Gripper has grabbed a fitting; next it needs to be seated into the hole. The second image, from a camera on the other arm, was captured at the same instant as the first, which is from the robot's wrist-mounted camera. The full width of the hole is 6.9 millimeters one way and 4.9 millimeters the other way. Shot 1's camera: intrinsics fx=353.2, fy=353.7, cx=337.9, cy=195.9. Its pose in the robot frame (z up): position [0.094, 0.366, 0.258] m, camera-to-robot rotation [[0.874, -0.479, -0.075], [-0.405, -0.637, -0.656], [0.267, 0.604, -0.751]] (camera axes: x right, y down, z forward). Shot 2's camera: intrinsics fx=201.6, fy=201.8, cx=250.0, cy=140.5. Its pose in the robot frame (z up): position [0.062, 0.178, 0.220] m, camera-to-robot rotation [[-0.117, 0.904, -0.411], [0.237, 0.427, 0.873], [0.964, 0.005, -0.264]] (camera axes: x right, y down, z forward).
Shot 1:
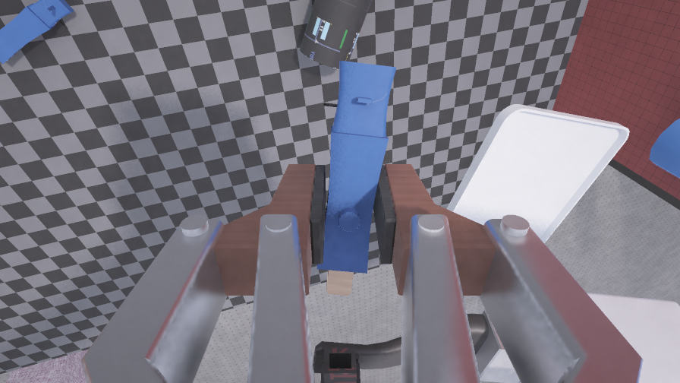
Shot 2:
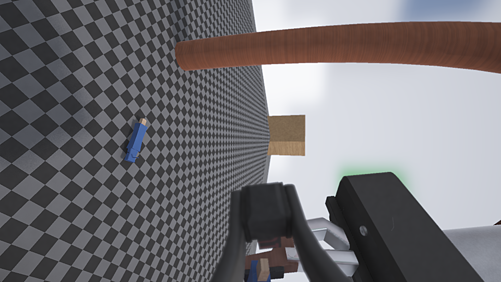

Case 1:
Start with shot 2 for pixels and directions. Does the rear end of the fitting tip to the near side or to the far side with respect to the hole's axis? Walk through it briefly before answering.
Tip at [264, 264]
10 mm back along its center line: [260, 274]
If it were straight, that would be at [266, 271]
The difference has a component of 2.6 px to the near side
At about 2.29 px/mm, that's 2.6 / 2.29 = 1.1 mm
Its rear end leans asin(1.1 / 10) = 6° that way, so its tip points to the far side
Final answer: near side
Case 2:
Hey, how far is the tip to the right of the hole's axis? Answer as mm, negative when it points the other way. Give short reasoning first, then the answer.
Tip at [264, 264], hole at [268, 234]
Gap along the axis ≈ 28.9 mm
Pushed straight in, it lands at [259, 235]
Its miss has a component of 9.4 px left
Scale that way ≈ 2.64 px/mm
Offset = 9.4 / 2.64 = 3.6 mm
Final answer: -3.6
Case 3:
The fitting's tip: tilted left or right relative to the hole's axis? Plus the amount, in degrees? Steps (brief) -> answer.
Tip at [264, 264]
10 mm back along its center line: [260, 274]
If it were straight, that would be at [266, 271]
The difference has a component of 5.7 px left
At about 2.01 px/mm, that's 5.7 / 2.01 = 2.8 mm
Its rear end leans asin(2.8 / 10) = 16° that way, so its tip points right
Final answer: right, 16°
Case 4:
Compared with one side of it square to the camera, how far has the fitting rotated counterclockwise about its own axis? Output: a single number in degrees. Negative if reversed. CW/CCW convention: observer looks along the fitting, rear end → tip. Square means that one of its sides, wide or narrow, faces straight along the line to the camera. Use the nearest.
-27
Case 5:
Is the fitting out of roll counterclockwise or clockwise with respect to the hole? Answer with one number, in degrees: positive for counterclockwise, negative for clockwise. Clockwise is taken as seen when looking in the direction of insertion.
0
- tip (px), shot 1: [338, 290]
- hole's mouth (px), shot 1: [340, 360]
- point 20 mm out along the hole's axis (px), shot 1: [338, 321]
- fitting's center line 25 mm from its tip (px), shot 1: [349, 205]
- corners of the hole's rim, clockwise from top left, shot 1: [329, 353], [350, 352], [351, 368], [328, 368]
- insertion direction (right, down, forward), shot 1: [0.02, 0.81, 0.59]
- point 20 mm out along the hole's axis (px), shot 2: [271, 255]
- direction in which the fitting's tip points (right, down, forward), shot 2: [0.16, -0.84, -0.51]
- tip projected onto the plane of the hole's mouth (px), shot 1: [339, 349]
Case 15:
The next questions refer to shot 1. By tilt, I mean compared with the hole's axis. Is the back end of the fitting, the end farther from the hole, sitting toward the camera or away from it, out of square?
Away from it
